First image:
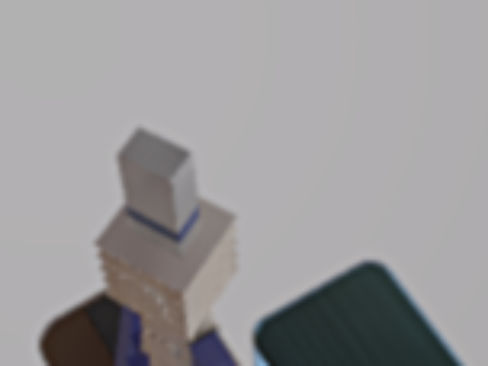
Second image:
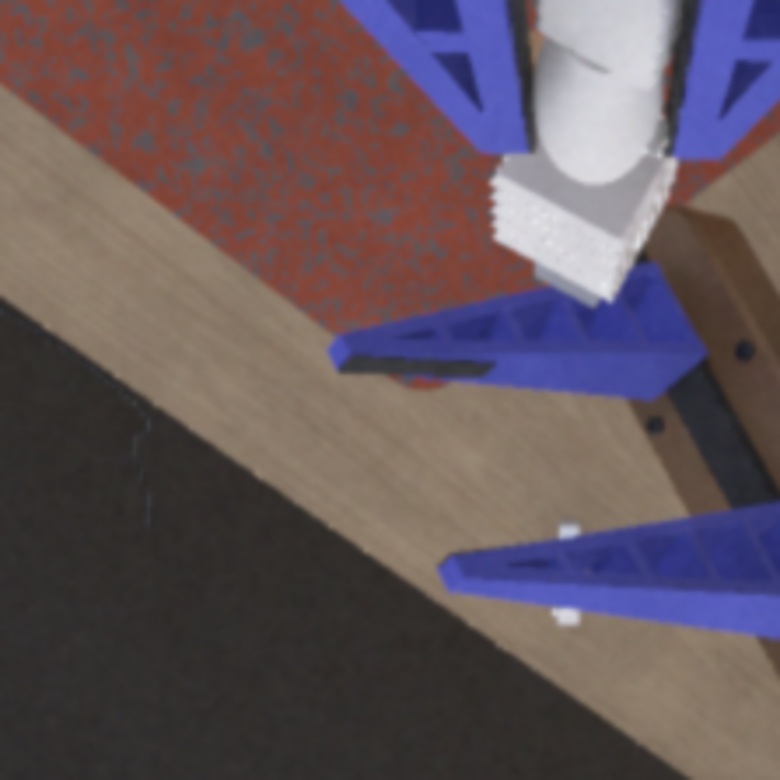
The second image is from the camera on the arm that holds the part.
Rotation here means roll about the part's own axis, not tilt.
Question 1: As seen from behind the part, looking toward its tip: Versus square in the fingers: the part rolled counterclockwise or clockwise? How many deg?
Clockwise, 26°
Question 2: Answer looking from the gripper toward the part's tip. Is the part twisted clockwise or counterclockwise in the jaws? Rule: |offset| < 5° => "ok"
Clockwise
